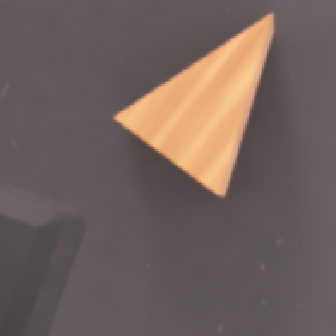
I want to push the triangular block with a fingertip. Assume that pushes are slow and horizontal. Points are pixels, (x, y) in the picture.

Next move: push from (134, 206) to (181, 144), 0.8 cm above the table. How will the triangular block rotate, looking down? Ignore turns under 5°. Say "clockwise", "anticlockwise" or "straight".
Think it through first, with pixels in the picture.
In the picture, it goes mostly up.
The center of mass is at (205, 112). Projected to the push's height, it's at (208, 115).
The push's line passes through the center of mass.
Pushing up, through the center of mass, slides it with almost no turn.
Answer: straight
